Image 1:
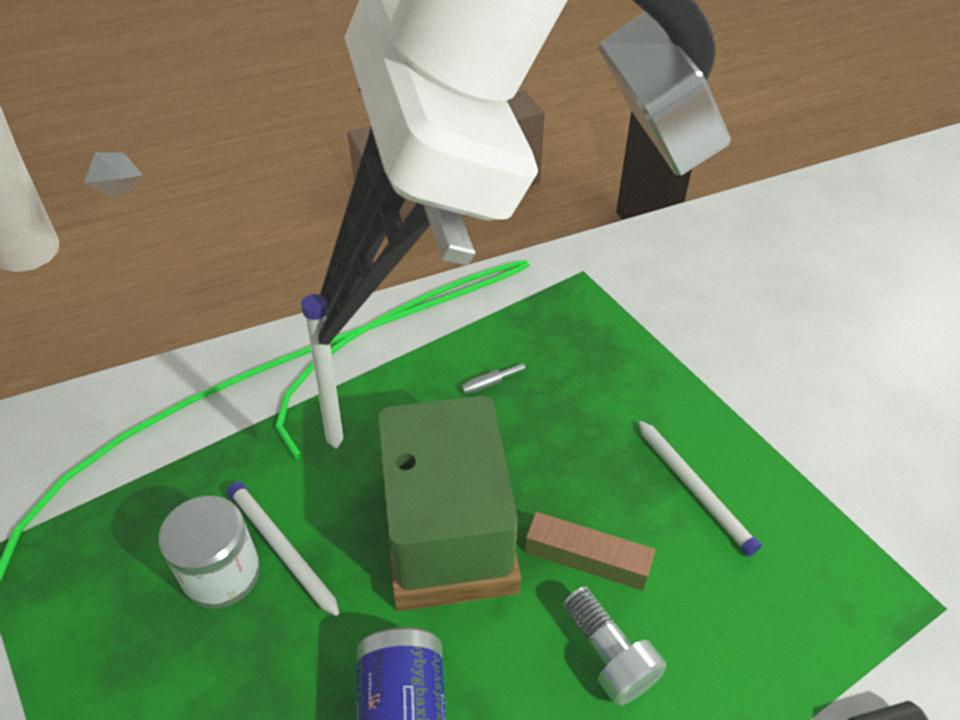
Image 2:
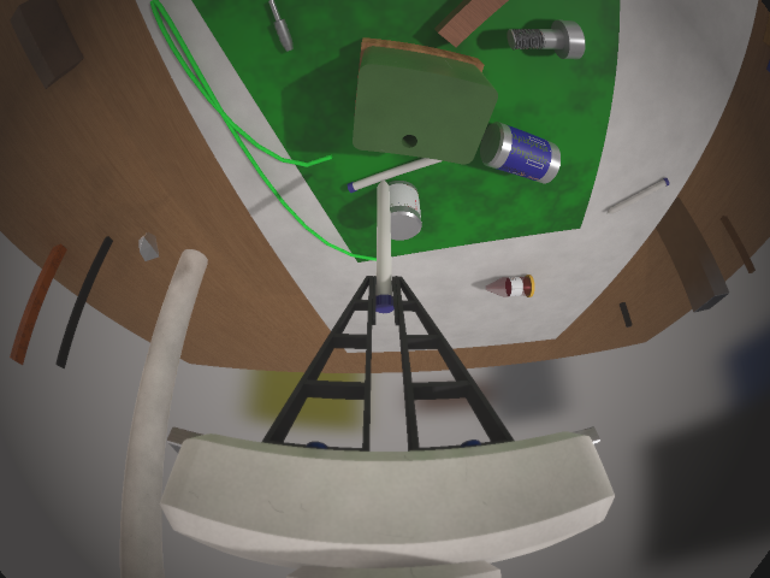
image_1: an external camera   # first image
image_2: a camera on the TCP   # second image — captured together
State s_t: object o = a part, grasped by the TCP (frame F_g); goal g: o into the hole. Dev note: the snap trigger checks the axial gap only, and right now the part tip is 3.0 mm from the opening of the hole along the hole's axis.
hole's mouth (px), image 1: (405,461)
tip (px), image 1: (335,446)
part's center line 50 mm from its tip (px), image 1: (325,381)
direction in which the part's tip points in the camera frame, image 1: [-0.04, 0.66, 0.75]
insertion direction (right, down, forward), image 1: [-0.01, 0.66, 0.75]
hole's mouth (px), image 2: (409,141)
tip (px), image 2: (383,180)
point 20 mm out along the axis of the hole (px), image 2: (411,158)
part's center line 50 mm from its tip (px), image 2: (383,233)
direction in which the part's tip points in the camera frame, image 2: [0.01, -0.84, 0.55]
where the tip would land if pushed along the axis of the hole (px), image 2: (383,178)
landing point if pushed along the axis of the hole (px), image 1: (336,450)
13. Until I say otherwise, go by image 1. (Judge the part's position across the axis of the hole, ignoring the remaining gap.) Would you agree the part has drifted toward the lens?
No
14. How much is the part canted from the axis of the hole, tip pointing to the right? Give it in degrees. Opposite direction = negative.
-2.0
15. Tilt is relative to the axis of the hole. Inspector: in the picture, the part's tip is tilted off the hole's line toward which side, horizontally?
Left
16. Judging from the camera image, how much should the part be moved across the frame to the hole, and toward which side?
32.5 mm toward the right
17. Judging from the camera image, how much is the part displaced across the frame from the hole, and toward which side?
32.5 mm toward the left
